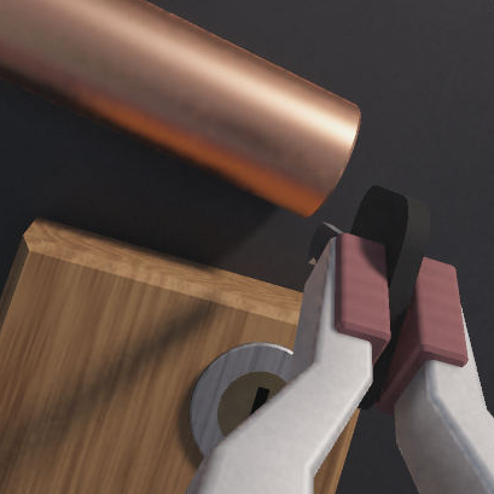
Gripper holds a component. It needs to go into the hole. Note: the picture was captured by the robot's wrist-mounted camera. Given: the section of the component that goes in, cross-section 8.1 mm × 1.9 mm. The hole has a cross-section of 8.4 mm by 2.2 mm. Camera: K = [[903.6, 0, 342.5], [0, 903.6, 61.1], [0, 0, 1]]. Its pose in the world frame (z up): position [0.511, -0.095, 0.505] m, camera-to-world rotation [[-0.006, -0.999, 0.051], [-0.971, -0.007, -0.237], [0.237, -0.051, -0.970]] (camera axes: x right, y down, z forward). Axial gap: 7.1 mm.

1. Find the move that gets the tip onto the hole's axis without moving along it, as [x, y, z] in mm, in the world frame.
[-30.4, 9.4, 0.0]
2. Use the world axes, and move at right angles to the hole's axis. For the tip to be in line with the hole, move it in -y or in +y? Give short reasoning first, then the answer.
Move right ≈ -9.3 mm, along [-0.01, -1.00, 0.00]
Move down in the image ≈ 30.4 mm, along [-1.00, 0.01, 0.00]
y: -9.3 × -1.0 + 30.4 × 0.01 = 9.6 mm
So: +y
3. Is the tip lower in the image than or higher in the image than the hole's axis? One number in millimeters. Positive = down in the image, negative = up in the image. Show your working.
Tip at [316, 243], hole at [256, 411]
Gap along the axis ≈ 7.1 mm
Pushed straight in, it lands at [308, 237]
Its miss has a component of 170.8 px up in the image
Scale that way ≈ 5.62 px/mm
Offset = 170.8 / 5.62 = 30.4 mm
So: -30.4
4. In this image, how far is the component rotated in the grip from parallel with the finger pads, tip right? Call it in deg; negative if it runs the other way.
2
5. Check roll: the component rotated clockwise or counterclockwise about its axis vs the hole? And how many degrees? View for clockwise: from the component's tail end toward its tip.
0°
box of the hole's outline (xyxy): [243, 386, 270, 436]
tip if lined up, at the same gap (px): [263, 424]
